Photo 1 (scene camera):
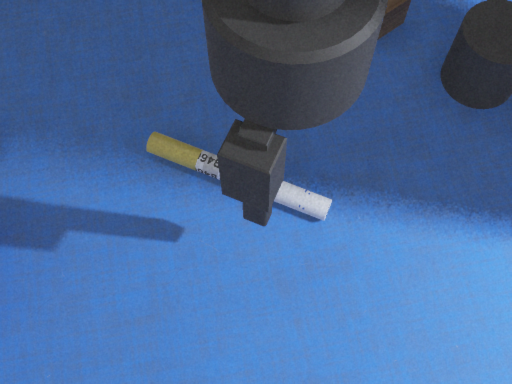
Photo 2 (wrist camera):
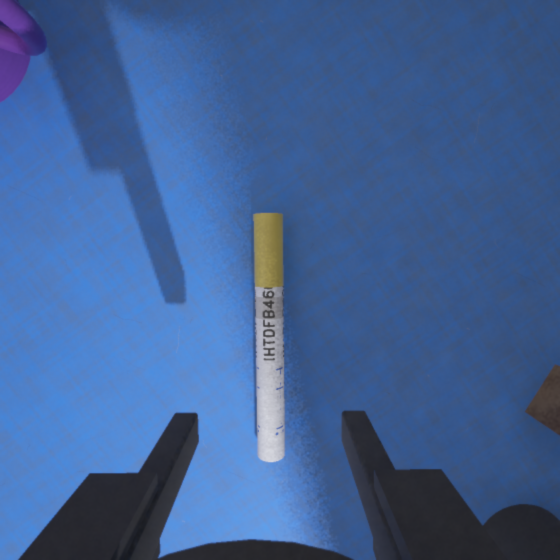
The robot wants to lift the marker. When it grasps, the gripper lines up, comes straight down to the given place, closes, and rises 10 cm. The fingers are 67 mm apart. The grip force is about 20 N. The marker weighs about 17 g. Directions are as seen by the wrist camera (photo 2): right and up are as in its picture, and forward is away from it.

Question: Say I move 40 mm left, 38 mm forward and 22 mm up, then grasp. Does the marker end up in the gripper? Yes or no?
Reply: No

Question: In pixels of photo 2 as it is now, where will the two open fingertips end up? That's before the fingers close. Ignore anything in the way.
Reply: [143, 362] and [260, 361]

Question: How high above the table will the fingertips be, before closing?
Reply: 8 mm
